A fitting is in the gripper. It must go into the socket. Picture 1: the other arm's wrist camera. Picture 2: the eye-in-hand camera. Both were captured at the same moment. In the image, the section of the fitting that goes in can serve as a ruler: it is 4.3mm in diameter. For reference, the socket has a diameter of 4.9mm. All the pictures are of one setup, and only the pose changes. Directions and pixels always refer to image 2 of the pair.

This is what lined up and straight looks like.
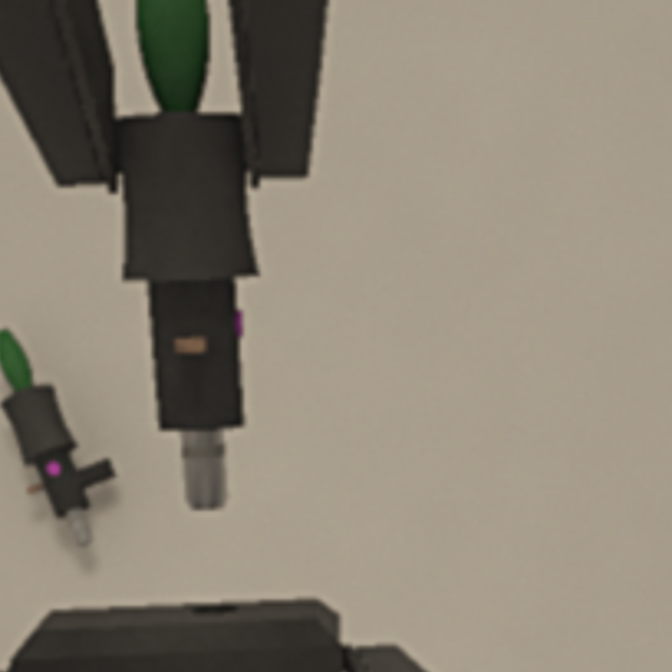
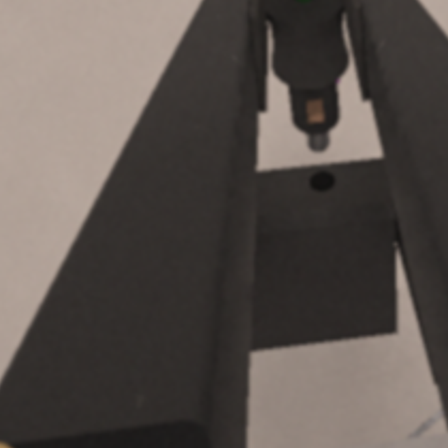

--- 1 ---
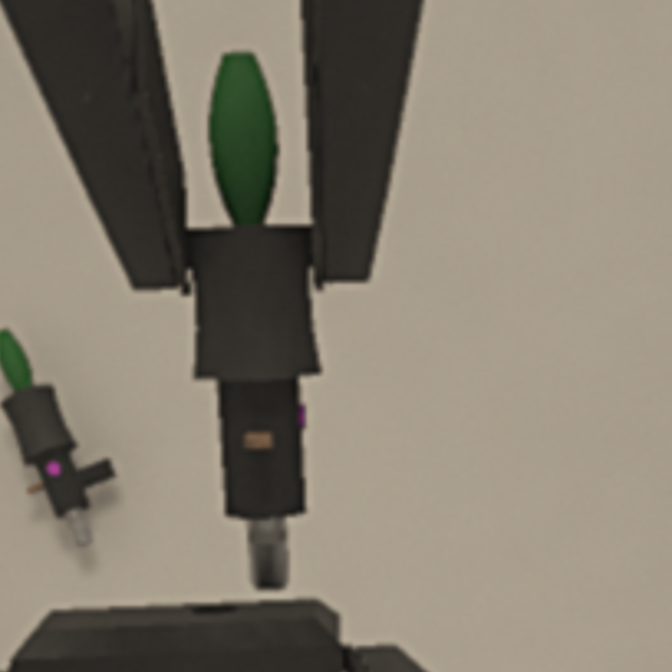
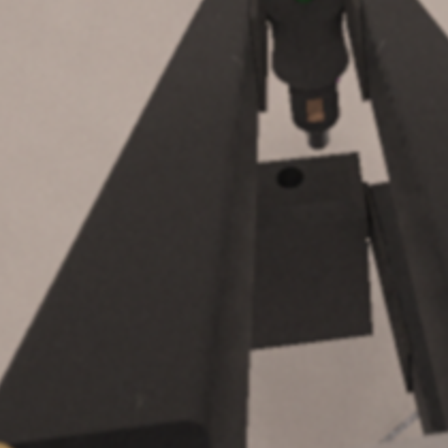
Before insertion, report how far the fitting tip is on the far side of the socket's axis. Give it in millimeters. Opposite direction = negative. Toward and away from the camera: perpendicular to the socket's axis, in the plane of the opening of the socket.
+6.3
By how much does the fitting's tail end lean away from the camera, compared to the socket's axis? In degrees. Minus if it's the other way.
0
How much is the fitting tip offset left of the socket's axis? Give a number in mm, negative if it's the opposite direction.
-5.7
